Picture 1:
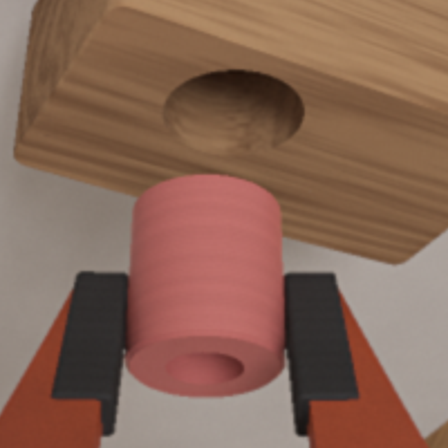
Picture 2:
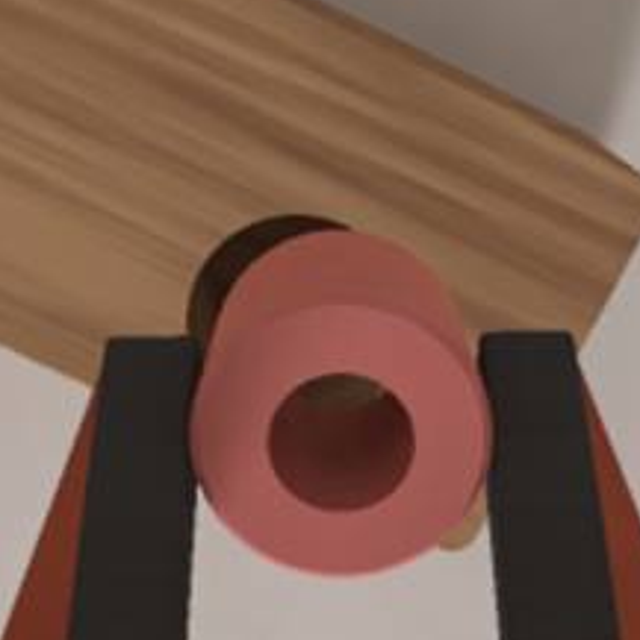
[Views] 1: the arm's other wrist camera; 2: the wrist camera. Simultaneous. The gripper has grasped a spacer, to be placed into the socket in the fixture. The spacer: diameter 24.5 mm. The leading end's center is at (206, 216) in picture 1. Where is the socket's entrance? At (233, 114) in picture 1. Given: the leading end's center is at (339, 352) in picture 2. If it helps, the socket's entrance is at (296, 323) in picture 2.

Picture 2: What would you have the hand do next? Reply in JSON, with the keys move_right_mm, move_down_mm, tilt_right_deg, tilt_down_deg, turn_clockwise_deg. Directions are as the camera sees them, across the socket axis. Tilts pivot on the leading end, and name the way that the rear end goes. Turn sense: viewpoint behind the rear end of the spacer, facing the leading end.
{"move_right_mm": -4.6, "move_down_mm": 2.0, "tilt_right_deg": 0, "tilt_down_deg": 0, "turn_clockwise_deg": 0}
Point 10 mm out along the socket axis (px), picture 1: (234, 162)
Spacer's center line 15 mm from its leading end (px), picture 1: (205, 296)
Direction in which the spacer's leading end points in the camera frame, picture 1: [0.03, -0.76, 0.65]
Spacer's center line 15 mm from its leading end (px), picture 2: (340, 397)
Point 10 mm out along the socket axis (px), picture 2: (294, 346)
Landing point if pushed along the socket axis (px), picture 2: (338, 306)
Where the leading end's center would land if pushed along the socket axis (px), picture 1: (206, 121)
